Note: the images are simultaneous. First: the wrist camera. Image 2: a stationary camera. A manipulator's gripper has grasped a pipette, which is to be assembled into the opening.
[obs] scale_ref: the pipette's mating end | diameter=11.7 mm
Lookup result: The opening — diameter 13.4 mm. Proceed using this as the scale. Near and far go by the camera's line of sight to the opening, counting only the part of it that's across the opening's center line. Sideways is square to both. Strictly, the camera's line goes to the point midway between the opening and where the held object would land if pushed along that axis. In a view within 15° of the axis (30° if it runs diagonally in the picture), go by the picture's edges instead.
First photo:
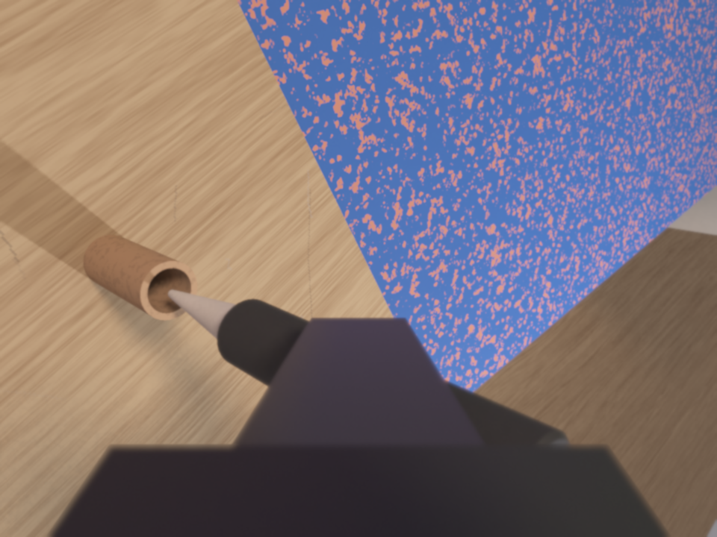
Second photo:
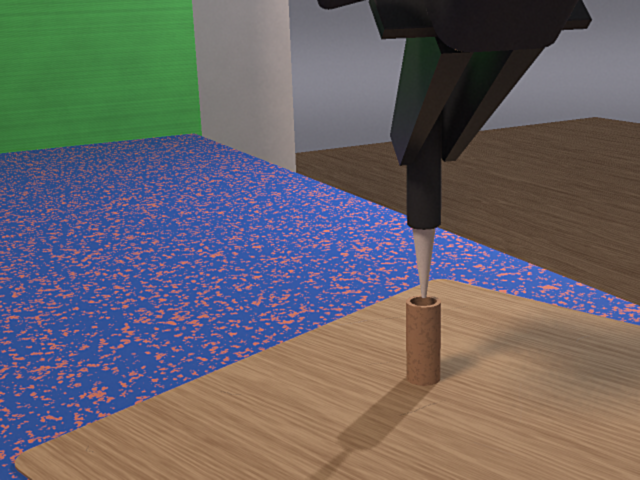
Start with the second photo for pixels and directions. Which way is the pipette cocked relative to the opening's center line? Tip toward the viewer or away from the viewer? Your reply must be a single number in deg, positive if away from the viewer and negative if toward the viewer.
0
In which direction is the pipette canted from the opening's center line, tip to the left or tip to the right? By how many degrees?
0°
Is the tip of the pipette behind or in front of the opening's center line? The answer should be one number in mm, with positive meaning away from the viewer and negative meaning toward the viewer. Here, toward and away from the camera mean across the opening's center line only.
0
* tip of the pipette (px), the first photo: (171,293)
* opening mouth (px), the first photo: (169,290)
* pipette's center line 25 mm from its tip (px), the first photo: (218,317)
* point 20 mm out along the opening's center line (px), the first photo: (206,309)
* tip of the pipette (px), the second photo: (424,297)
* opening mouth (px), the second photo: (423,301)
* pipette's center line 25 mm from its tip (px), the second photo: (423,249)
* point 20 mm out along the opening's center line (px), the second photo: (423,263)
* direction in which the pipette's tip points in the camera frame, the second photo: [0.04, 0.96, 0.28]
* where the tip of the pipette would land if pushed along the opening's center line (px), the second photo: (424,301)
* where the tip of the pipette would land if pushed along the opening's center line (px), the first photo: (168,291)
